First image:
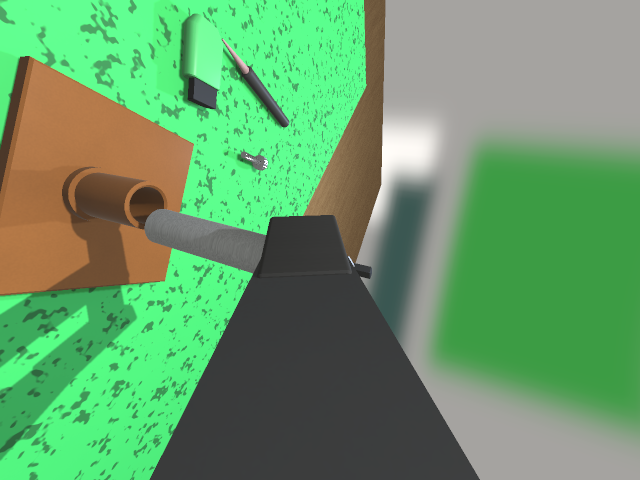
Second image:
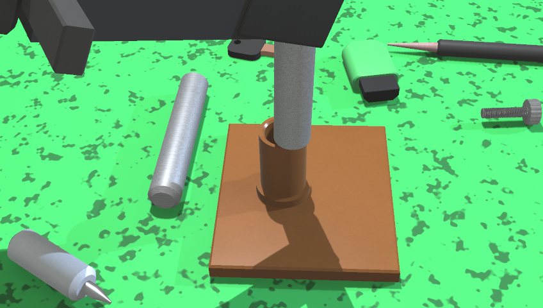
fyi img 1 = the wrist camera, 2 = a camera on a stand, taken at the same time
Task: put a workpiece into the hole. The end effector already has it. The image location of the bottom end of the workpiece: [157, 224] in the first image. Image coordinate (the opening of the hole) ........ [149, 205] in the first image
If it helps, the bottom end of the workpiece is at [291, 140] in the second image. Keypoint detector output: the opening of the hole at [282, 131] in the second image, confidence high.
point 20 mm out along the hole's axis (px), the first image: [189, 214]
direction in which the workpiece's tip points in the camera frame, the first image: [-0.93, -0.23, 0.30]
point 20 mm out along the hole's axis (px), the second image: [282, 90]
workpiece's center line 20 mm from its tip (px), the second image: [293, 100]
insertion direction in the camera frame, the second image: [0.02, 0.72, 0.70]
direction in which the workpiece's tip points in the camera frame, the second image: [0.00, 0.69, 0.72]
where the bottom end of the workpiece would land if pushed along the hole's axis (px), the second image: [291, 143]
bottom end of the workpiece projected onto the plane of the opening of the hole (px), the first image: [154, 224]
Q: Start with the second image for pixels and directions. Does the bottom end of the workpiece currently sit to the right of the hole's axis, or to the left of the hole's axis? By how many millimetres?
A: 3.5 mm right
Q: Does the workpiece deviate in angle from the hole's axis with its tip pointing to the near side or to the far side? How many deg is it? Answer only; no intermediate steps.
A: 2 degrees to the far side
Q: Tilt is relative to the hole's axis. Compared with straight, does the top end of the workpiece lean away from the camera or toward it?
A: toward
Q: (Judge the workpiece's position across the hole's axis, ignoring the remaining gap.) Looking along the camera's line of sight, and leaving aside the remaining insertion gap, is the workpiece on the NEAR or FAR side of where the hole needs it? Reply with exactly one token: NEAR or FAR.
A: NEAR
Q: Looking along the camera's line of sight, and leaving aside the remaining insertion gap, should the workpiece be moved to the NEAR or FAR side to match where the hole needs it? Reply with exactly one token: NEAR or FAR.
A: FAR
